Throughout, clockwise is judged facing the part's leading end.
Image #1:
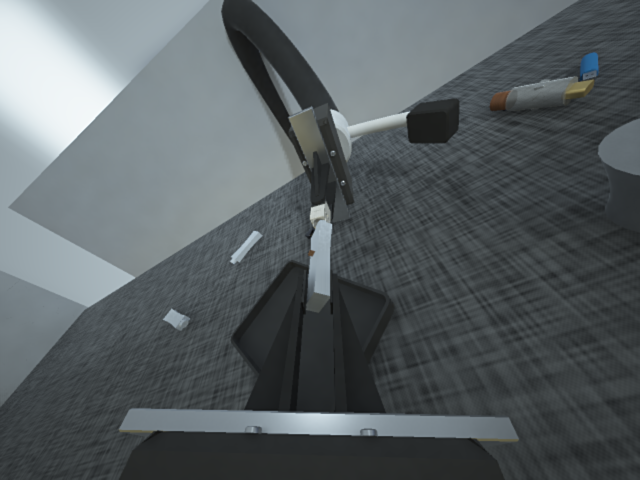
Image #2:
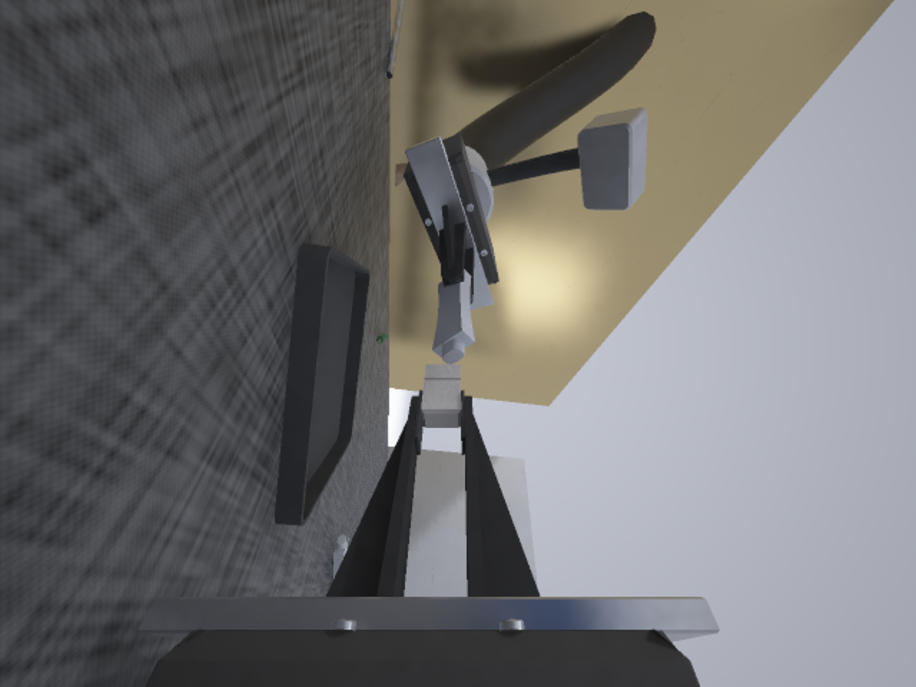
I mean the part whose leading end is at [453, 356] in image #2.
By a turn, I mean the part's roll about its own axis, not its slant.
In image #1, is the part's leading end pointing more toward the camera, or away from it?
away
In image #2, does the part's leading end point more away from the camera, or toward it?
toward
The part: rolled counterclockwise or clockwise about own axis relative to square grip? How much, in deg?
22.4° counterclockwise
